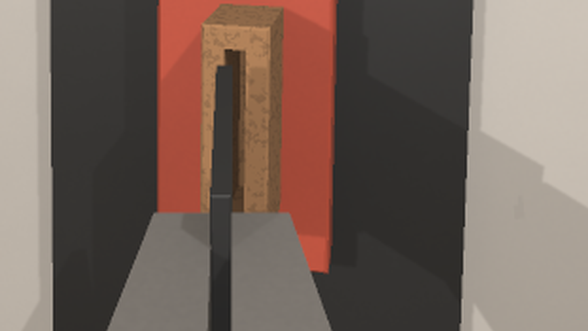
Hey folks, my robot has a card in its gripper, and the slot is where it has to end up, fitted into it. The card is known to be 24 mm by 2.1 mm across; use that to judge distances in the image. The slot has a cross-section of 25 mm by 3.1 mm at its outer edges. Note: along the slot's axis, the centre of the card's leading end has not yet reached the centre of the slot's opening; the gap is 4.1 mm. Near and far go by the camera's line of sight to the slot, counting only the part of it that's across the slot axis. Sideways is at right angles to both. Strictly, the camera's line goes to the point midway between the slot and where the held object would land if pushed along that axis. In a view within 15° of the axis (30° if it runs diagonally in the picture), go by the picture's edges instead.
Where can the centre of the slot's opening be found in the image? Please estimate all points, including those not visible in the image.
(233, 137)

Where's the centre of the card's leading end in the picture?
(224, 148)

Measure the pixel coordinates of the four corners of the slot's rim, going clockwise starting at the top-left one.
(223, 49), (246, 50), (243, 224), (222, 222)

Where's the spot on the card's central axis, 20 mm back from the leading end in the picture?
(222, 234)

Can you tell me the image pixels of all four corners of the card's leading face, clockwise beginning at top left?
(216, 64), (232, 64), (232, 227), (217, 227)

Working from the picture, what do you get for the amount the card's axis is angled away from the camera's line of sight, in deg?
28

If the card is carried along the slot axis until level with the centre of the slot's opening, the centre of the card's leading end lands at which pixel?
(230, 137)

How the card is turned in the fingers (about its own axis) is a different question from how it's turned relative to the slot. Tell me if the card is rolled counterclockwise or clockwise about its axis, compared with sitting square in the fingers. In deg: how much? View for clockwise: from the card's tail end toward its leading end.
0 deg

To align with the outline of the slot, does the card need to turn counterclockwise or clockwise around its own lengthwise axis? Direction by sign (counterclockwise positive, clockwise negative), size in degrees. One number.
0

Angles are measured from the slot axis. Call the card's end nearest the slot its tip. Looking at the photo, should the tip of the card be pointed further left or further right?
It should be pointed further right.

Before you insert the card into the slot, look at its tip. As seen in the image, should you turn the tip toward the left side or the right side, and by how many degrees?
The right side, 13 degrees
